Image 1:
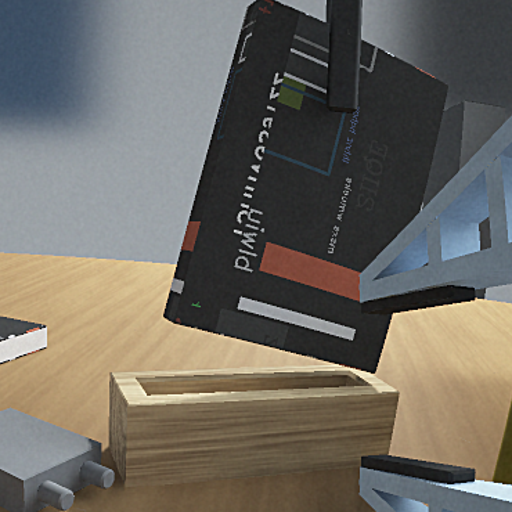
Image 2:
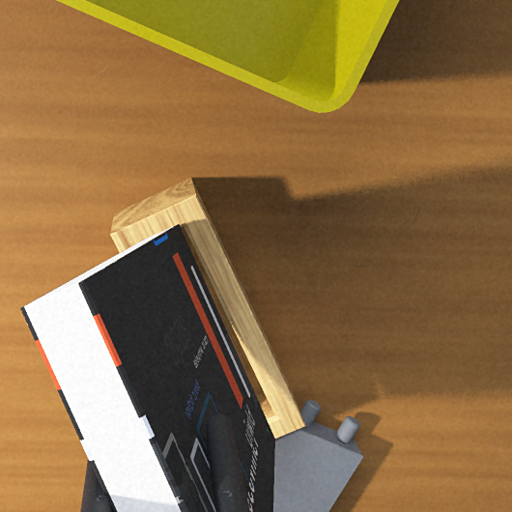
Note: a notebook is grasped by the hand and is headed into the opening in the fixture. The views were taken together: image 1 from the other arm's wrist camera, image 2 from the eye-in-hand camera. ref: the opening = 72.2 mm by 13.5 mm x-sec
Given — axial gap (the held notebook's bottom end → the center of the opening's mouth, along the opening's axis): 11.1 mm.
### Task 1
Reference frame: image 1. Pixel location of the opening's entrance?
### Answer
[257, 381]

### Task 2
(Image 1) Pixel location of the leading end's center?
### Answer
[274, 346]

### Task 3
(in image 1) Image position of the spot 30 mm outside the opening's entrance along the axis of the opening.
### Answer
[266, 286]

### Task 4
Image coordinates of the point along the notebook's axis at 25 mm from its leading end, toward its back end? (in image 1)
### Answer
[296, 268]

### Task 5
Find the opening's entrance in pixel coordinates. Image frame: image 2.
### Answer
[212, 335]

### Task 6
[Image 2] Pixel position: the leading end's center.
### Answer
[209, 338]

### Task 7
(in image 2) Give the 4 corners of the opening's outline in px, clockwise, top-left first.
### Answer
[143, 246], [183, 227], [275, 417], [238, 433]

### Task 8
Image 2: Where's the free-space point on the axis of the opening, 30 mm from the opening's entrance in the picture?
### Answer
[222, 380]

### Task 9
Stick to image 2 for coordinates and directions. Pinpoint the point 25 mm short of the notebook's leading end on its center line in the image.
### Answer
[199, 361]

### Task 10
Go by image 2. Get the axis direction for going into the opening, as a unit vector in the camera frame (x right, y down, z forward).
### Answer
[-0.01, -0.28, 0.96]

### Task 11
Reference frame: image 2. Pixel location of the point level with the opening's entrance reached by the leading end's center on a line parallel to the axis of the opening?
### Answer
[206, 323]

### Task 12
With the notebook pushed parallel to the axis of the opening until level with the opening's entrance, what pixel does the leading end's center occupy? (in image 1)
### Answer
[270, 381]

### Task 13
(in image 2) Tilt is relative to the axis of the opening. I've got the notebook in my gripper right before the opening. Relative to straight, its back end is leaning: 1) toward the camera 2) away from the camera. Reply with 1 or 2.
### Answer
1

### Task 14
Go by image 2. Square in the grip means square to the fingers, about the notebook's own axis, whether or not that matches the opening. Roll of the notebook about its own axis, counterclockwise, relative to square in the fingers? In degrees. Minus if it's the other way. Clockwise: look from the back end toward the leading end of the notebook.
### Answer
22.6

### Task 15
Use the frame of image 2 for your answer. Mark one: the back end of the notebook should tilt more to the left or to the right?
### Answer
right

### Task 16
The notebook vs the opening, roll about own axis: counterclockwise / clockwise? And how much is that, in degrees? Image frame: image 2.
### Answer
0.1 degrees clockwise

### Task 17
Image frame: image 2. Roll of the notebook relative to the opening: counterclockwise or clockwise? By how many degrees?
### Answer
0.1 degrees clockwise

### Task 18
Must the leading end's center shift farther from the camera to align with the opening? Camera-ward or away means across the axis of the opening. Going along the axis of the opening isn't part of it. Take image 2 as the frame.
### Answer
Yes

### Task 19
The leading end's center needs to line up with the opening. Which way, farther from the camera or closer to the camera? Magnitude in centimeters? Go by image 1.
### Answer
0.18 cm closer

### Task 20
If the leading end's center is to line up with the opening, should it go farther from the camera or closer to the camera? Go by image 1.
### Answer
Closer
